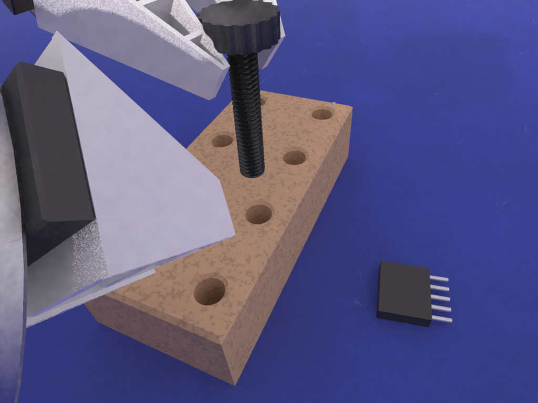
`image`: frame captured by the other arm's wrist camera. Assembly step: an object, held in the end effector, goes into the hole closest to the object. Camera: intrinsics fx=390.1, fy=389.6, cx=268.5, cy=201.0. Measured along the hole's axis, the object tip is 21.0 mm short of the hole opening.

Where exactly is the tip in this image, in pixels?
(252, 170)
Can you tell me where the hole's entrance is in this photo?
(258, 212)
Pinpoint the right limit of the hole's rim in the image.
(271, 210)
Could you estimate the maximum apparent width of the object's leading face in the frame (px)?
24 px
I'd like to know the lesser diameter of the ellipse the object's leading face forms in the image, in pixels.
15 px
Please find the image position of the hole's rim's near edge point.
(259, 221)
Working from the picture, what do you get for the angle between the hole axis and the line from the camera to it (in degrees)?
44.0°
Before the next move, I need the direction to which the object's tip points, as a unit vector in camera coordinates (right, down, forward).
[0.04, 0.73, 0.68]
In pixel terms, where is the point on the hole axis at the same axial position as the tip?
(253, 174)
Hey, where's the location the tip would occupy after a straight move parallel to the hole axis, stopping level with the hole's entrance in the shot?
(257, 208)
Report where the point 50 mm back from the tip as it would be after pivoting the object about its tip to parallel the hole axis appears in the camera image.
(237, 44)
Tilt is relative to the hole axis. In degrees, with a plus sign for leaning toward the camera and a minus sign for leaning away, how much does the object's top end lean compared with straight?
-1.8°
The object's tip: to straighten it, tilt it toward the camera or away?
Away, by 1.8°.
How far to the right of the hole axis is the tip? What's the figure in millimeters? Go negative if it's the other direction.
-0.3
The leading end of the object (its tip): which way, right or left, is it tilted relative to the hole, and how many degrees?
Left, 1.5°
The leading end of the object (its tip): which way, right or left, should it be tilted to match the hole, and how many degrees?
Right, 1.5°
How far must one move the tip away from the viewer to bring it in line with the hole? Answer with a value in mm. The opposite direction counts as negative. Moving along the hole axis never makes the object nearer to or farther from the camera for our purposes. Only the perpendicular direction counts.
-2.3
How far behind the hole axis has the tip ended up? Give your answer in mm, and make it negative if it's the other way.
2.3
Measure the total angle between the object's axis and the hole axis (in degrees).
2.3°
